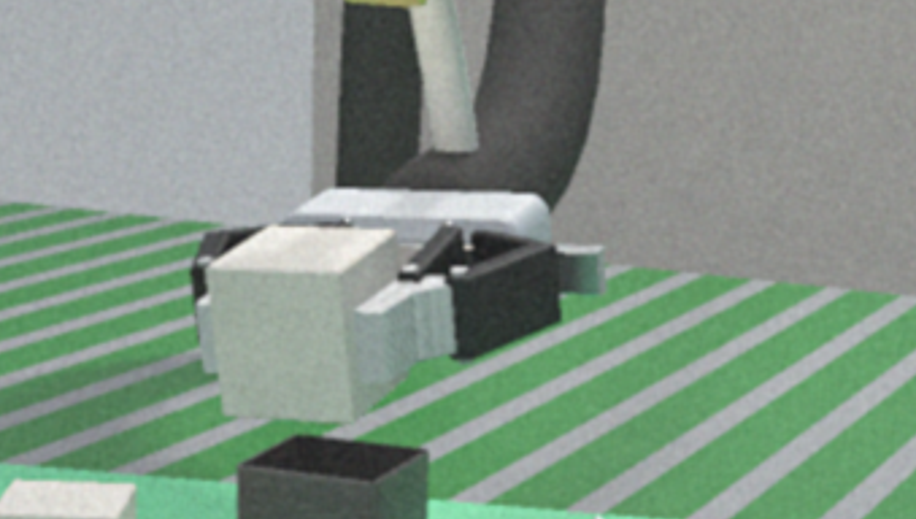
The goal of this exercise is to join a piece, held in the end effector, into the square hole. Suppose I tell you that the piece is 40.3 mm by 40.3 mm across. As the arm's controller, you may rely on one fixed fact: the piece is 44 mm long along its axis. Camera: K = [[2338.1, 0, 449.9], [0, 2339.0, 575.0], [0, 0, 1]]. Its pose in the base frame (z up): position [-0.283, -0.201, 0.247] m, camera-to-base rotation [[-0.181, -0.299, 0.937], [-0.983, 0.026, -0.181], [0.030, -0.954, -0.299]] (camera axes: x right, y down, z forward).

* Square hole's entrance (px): (334, 457)
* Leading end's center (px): (318, 396)
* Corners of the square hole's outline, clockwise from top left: (239, 465), (298, 433), (426, 449), (373, 482)
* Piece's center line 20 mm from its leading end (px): (311, 330)
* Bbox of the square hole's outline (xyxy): [239, 433, 426, 482]
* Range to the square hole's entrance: 67.4 cm
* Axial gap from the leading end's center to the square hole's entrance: 16.8 mm
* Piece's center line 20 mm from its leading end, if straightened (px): (319, 328)
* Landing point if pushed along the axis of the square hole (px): (317, 453)
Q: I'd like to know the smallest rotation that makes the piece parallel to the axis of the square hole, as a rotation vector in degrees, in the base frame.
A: [7, 5, 0]
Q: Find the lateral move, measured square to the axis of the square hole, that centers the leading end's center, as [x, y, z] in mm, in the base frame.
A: [-4.3, -4.3, 0.0]
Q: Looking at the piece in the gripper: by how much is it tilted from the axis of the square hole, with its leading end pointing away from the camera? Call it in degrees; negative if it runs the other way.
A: +6.4
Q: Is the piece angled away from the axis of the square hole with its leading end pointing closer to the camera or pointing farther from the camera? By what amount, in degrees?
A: 6.4° farther
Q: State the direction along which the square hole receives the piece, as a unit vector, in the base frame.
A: [0.00, 0.00, -1.00]
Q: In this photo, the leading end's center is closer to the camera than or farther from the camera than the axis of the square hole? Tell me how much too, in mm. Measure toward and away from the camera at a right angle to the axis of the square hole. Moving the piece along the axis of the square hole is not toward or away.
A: Hard to tell from this view: somewhere between 6.0 mm closer and 7.0 mm farther. I'd look again from closer, or from another side.
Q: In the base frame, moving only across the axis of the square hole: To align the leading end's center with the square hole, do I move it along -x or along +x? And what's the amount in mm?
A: Hard to tell from this view: probably between 9.0 mm -x and 3.0 mm +x. A closer look or another angle would help.
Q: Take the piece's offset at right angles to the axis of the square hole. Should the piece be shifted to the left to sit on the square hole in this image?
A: No
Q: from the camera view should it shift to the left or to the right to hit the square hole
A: to the right
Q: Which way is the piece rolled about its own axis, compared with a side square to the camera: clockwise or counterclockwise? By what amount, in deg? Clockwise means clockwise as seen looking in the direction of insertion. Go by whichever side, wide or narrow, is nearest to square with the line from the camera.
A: 26.8° clockwise
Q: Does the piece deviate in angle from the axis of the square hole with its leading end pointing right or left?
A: Right
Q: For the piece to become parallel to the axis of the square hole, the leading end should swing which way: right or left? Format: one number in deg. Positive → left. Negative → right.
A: +6.5
